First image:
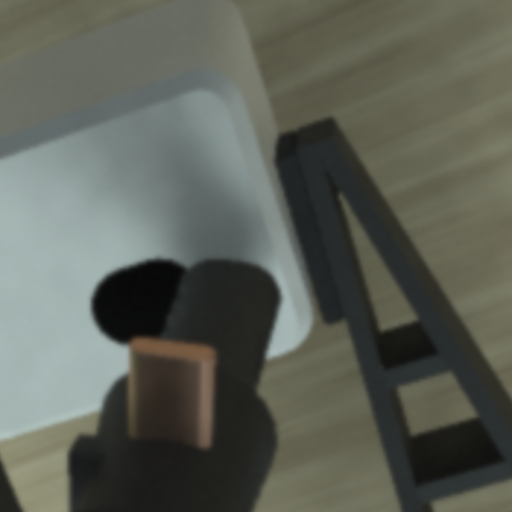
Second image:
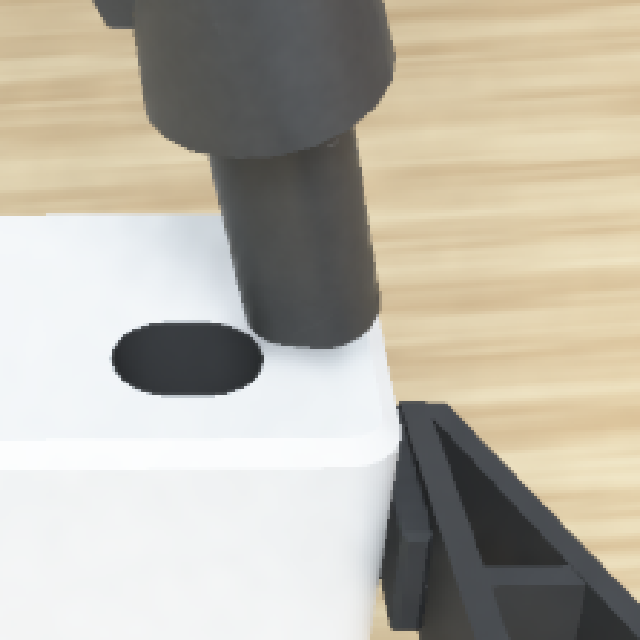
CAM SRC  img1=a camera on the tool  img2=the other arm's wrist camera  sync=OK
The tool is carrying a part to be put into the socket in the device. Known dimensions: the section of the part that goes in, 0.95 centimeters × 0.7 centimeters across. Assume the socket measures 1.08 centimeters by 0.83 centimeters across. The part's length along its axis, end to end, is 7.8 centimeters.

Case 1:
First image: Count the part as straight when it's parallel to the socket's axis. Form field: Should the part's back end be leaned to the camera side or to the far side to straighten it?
The back end should be leaned 10° to the camera side.

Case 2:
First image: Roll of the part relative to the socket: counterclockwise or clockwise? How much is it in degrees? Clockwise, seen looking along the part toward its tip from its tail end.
Clockwise, 21°

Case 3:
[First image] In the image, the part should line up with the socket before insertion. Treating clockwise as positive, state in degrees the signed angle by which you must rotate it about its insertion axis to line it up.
-21°

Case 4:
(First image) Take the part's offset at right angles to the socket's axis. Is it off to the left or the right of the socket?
right

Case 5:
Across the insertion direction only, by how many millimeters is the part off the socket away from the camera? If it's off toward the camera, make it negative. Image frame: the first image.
-3.4 mm

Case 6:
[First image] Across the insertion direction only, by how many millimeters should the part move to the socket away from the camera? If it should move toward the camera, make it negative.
+3.4 mm

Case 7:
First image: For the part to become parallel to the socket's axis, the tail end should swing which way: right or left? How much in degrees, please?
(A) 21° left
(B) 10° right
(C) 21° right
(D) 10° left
B

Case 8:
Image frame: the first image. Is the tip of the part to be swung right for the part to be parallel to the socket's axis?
No

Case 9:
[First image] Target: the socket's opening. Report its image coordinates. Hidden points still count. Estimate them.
(146, 303)

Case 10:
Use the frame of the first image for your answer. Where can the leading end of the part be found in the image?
(231, 290)

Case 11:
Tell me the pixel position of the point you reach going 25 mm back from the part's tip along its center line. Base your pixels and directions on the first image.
(176, 470)

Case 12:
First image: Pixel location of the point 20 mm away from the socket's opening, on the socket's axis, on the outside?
(137, 409)

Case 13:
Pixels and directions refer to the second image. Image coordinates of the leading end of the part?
(312, 312)

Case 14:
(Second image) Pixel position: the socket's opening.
(187, 358)

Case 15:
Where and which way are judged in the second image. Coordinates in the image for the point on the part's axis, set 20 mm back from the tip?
(267, 76)

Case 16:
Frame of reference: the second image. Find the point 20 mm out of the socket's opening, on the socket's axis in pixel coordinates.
(197, 107)

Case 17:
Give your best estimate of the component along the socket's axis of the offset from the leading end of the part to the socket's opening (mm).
3.7 mm

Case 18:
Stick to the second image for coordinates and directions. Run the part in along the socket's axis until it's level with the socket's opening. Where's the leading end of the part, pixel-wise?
(308, 354)

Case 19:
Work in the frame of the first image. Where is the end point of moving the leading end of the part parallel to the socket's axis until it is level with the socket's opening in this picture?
(231, 272)
